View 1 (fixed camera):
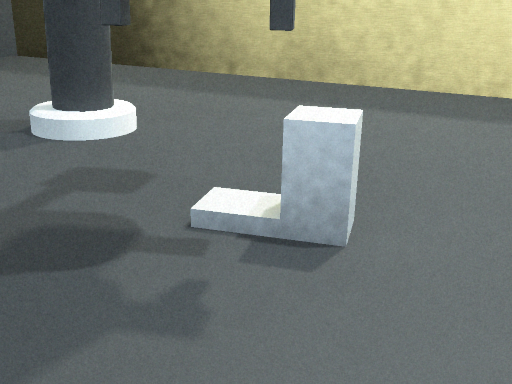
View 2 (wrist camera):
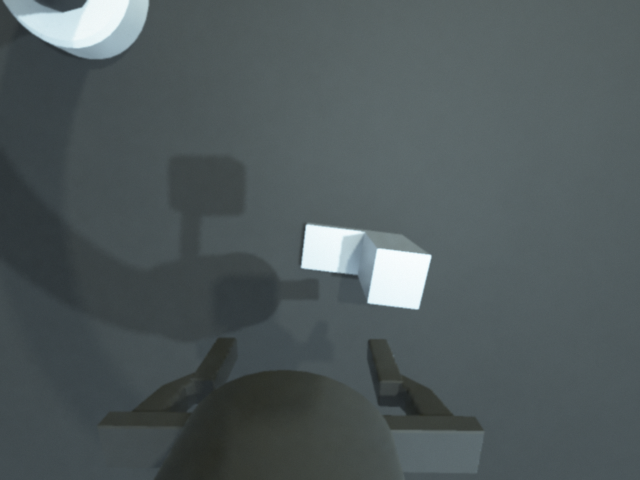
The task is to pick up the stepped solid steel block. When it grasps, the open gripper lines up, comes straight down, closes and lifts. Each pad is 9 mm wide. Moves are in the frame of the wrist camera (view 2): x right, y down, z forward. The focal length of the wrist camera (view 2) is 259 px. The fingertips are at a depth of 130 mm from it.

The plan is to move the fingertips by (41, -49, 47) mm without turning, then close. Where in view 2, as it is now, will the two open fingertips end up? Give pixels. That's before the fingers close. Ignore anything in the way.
(319, 247) and (415, 248)

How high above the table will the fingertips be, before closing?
42 mm

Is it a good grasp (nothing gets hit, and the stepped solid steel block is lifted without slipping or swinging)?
No

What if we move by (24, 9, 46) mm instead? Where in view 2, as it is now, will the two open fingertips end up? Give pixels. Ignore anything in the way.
(294, 332) and (390, 333)

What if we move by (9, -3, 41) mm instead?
(271, 317) and (369, 318)
